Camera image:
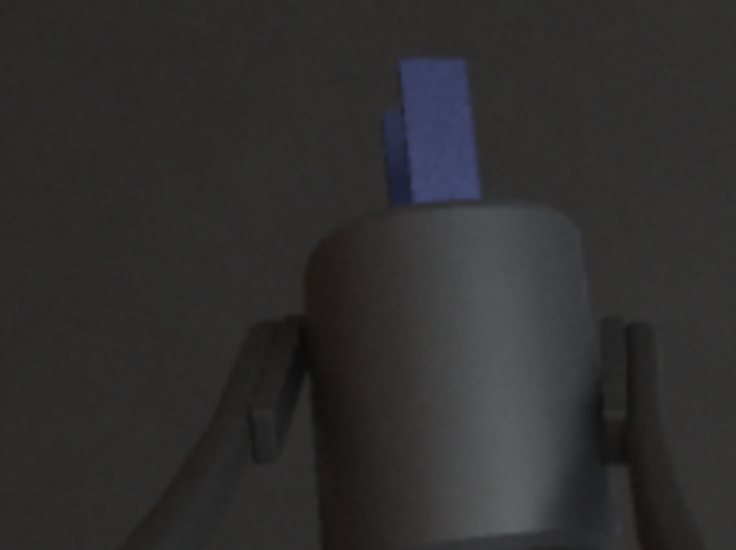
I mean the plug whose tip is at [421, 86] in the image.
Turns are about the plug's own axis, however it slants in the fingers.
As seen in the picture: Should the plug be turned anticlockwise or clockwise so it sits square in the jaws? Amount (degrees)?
14° anticlockwise
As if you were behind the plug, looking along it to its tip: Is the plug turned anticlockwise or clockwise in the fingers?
Clockwise
